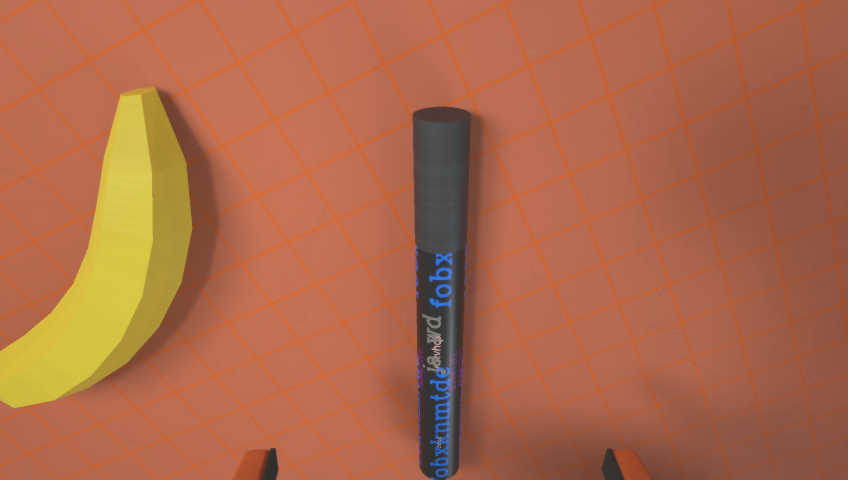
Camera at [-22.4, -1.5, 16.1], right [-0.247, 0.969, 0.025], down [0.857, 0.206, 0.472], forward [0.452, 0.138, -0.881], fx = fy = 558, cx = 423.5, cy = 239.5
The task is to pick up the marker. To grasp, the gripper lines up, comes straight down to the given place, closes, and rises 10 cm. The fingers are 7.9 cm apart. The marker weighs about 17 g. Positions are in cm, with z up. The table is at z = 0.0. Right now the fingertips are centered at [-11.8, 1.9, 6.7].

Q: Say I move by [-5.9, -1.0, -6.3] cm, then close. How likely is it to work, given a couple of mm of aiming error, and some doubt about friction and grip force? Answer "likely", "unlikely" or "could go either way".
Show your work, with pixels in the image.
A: Open fingertips: [312, 134] and [584, 140]
Their height above the table: 0.5 cm
Way in: clear.
The fingers overlap it by 1.2 cm from their tips.
Width at the pads: 1.5 cm
Once gripped, the pads press on it head-on.
Weight: about 17 g
Center of mass: [440, 318], 6.2 cm horizontally from the middle of where it's gripped
The pads can hold that.
Answer: likely
